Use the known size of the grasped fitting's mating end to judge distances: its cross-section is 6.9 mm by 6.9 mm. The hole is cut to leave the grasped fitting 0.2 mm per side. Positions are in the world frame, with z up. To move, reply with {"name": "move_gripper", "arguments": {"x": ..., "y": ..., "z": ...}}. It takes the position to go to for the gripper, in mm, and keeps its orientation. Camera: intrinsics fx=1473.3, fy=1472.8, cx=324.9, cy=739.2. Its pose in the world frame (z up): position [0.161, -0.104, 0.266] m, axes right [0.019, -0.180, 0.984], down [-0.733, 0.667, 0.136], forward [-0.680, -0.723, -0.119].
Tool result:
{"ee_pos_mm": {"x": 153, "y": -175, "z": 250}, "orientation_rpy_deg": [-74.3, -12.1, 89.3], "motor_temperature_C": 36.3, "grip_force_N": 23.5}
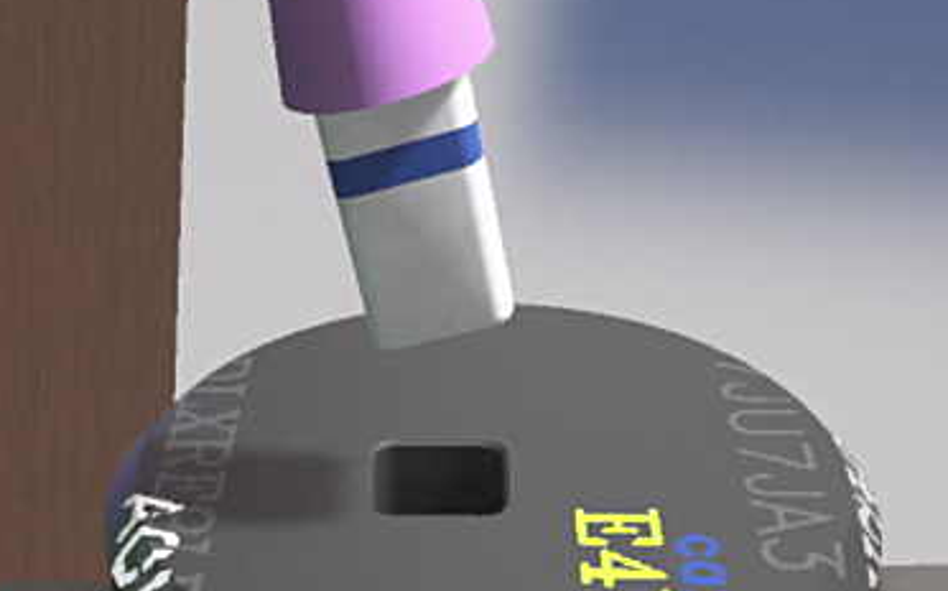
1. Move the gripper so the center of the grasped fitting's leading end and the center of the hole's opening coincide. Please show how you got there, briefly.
Now at {"x": 153, "y": -175, "z": 250}
Move by {"x": -11, "y": -2, "z": 0}
x: 153 - 11 = 142
y: -175 - 2 = -177
z: 250 + 0 = 250
=> {"name": "move_gripper", "arguments": {"x": 142, "y": -177, "z": 250}}
